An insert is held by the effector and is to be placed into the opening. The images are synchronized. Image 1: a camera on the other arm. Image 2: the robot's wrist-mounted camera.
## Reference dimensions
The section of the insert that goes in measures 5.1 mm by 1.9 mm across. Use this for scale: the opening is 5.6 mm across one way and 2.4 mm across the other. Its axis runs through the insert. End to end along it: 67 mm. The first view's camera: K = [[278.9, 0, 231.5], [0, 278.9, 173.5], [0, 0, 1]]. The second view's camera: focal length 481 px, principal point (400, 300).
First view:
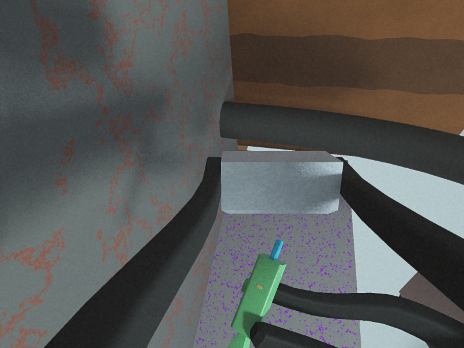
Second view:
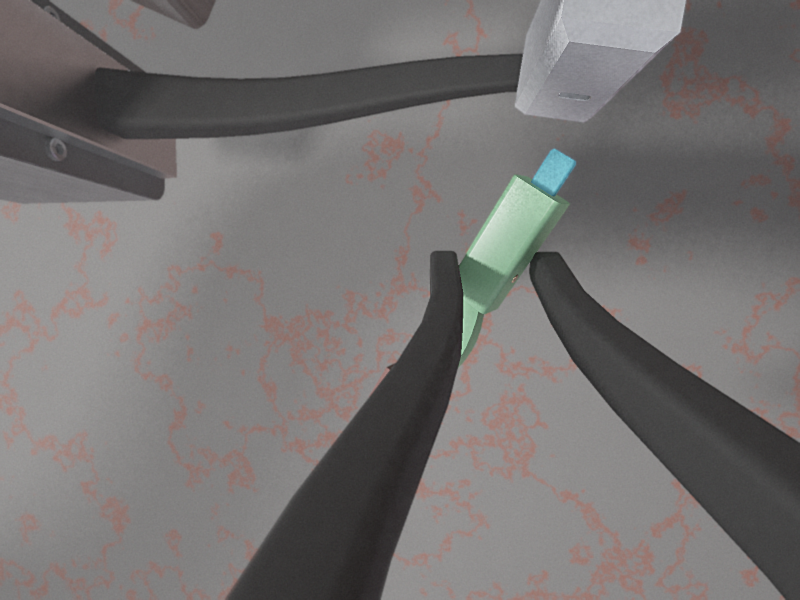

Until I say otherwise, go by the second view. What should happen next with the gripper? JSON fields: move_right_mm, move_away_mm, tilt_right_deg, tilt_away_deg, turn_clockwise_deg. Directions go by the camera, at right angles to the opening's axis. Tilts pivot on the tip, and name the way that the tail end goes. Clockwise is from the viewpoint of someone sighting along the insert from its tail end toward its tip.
{"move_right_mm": -0.1, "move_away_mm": 5.7, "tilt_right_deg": 25, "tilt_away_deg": -19, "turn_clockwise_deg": 26}
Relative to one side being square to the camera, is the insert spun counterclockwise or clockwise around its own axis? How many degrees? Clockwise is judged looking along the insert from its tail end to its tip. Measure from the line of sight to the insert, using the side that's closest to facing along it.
counterclockwise, 15.5°
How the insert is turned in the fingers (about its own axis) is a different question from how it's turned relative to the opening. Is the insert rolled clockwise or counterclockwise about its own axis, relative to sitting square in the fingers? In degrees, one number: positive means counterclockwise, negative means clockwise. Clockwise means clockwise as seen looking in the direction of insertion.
+34.8
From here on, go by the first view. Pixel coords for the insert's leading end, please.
(280, 240)
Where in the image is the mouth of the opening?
(264, 205)
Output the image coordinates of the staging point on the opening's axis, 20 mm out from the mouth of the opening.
(263, 257)
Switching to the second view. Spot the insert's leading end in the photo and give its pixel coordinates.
(565, 154)
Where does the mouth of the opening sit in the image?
(574, 96)
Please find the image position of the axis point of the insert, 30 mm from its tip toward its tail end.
(477, 289)
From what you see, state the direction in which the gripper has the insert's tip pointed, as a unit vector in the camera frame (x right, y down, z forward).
[0.44, -0.78, -0.44]
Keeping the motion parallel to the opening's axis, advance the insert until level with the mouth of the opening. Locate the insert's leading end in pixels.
(577, 83)
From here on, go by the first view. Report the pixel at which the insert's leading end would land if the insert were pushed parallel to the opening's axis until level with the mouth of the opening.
(282, 207)
